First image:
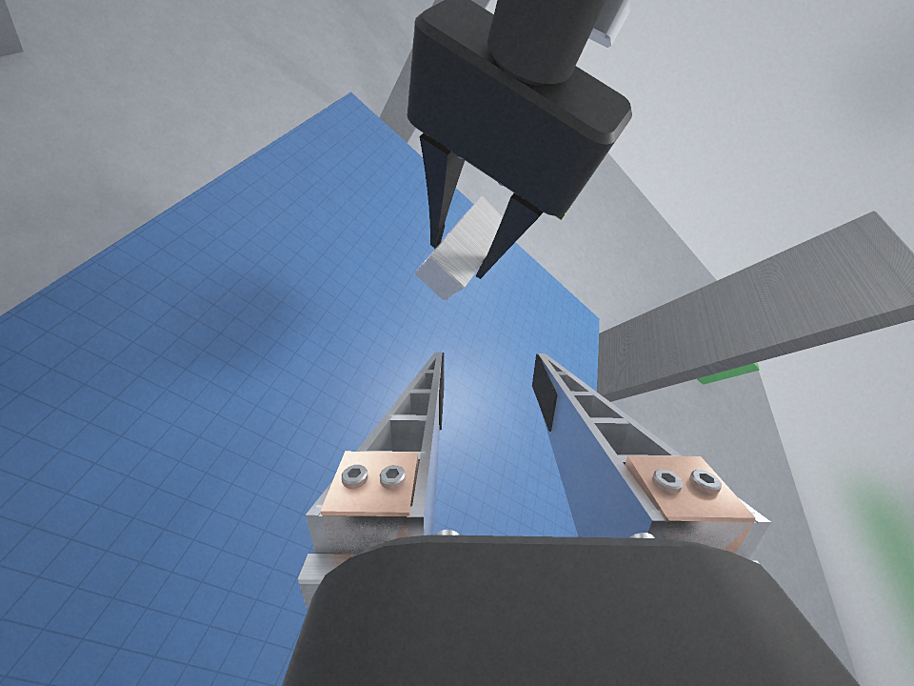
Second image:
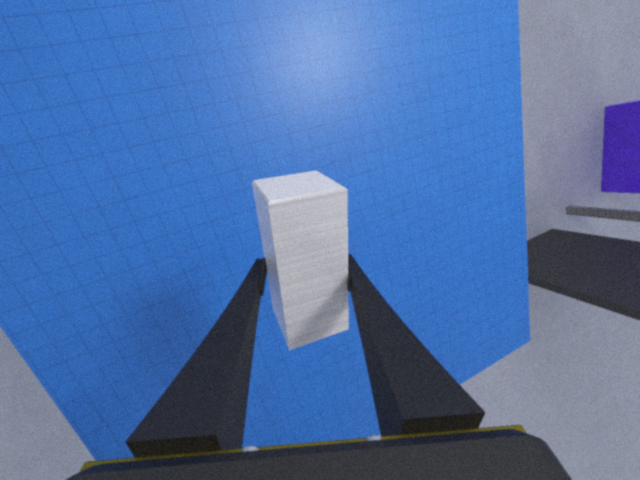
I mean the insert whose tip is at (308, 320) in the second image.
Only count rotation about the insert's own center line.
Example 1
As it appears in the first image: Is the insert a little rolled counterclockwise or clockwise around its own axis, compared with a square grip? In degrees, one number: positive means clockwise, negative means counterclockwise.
18.3

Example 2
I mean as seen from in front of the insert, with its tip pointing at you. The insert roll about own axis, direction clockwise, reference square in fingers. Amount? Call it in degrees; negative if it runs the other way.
18.3

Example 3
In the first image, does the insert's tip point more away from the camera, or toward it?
toward

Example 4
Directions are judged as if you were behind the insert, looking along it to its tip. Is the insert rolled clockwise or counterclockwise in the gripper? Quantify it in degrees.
counterclockwise, 18.3°

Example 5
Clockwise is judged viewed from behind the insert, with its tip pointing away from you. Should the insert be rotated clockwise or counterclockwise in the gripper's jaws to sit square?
clockwise

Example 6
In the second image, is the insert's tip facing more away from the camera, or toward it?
away
